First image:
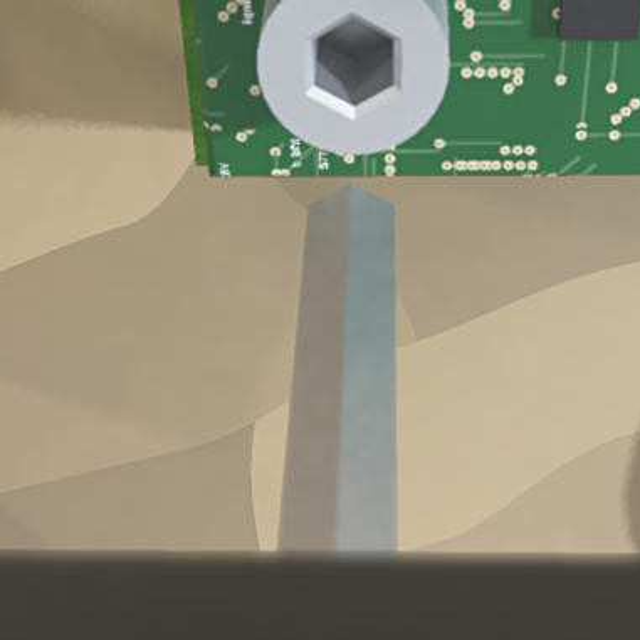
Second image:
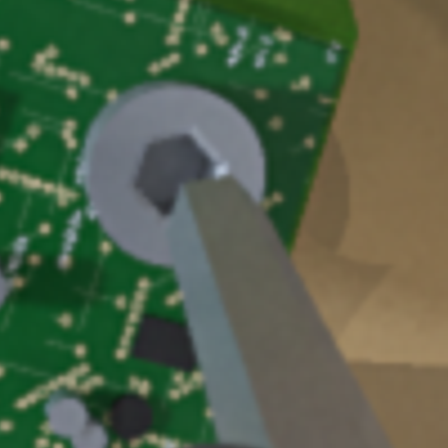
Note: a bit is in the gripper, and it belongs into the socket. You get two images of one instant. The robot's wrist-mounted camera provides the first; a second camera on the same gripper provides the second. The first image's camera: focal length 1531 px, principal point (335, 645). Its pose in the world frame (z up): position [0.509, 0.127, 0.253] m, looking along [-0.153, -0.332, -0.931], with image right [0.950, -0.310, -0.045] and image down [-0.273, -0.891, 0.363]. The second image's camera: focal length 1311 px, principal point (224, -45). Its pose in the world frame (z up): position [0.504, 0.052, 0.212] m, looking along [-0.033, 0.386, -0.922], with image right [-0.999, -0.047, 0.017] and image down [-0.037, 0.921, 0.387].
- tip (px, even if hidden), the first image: (351, 226)
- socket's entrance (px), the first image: (353, 67)
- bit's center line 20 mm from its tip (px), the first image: (346, 343)
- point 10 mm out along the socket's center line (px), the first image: (349, 118)
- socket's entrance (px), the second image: (177, 176)
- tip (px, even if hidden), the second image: (214, 218)
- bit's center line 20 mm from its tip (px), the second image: (245, 299)
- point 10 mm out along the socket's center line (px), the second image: (191, 189)
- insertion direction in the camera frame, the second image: [-0.17, 0.04, 0.99]
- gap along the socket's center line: 28 mm
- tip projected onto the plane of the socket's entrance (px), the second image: (171, 175)
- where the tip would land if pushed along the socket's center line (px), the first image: (360, 66)
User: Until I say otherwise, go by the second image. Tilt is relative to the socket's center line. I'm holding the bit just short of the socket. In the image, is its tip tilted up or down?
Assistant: Up
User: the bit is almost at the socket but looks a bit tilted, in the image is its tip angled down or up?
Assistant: its tip is angled up.
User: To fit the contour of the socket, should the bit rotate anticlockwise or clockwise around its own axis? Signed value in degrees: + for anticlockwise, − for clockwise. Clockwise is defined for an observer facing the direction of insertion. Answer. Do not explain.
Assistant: 1
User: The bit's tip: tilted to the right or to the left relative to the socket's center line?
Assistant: right
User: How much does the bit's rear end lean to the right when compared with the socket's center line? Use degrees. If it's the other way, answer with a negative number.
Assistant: -3
